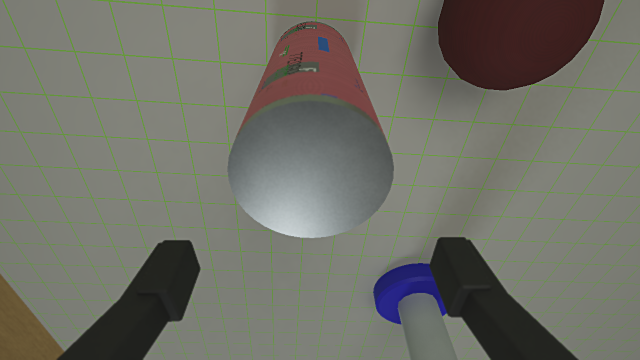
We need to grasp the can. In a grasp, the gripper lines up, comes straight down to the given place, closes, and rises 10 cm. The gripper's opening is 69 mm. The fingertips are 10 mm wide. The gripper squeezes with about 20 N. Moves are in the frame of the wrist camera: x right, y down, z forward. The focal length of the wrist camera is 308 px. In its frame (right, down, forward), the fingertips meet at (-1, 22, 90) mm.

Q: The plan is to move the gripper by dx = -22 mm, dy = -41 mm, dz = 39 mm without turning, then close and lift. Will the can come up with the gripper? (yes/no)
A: no

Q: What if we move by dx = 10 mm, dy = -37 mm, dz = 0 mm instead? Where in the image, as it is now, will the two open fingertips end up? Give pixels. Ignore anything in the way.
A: (230, 128) and (465, 126)

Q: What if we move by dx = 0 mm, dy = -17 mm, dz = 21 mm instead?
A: (220, 191) and (411, 190)

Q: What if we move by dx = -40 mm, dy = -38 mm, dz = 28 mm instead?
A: (121, 138) and (302, 137)
